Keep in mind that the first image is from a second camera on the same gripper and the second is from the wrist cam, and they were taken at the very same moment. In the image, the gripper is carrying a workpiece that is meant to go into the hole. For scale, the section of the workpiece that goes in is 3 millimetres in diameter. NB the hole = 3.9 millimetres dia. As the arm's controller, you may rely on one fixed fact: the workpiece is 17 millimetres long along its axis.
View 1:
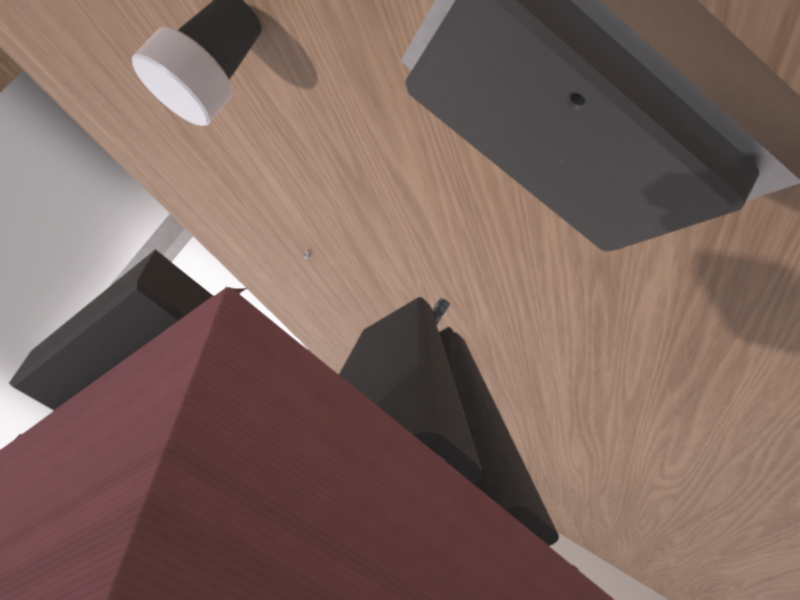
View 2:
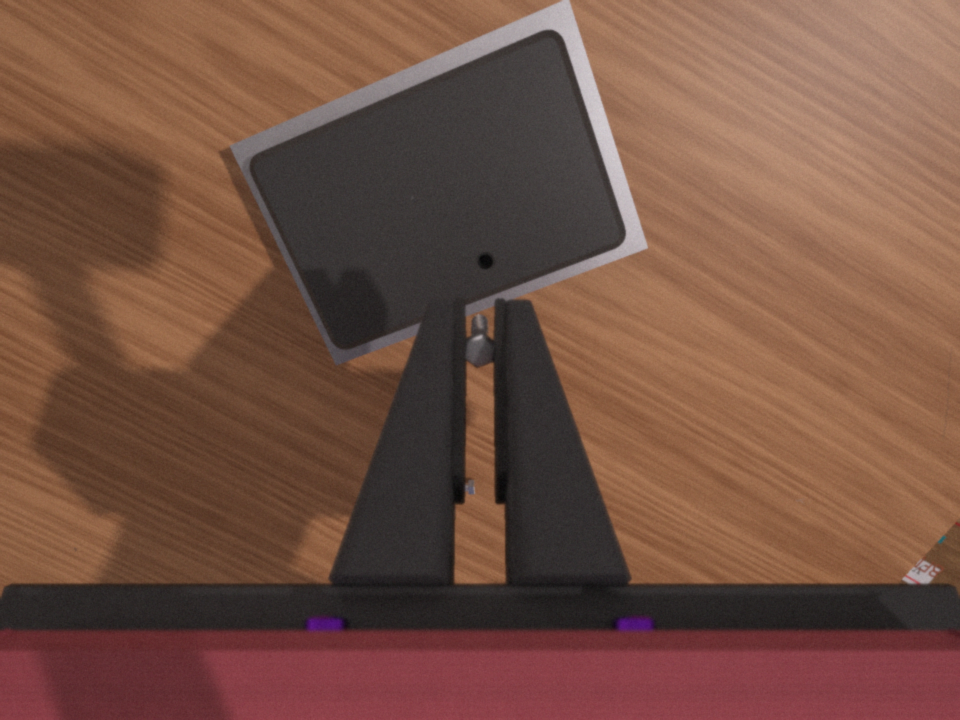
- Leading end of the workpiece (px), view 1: [445, 301]
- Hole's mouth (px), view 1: [576, 101]
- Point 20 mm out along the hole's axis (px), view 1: [535, 165]
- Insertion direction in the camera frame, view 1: [0.54, -0.80, 0.27]
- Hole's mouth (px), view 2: [485, 262]
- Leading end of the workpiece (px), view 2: [479, 322]
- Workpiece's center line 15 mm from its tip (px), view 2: [479, 348]
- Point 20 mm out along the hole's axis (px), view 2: [483, 279]
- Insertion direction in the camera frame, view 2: [0.02, -0.32, 0.95]
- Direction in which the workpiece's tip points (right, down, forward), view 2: [0.00, -0.32, 0.95]
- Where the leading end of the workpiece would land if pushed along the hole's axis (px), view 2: [485, 259]
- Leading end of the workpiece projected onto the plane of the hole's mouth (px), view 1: [573, 101]

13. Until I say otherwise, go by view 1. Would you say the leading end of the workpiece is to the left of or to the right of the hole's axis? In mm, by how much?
Left, 0.4 mm

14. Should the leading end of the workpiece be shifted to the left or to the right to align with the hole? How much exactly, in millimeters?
Right, 0.4 mm

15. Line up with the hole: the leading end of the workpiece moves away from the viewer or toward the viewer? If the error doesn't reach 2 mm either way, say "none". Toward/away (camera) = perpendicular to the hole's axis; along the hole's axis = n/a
none
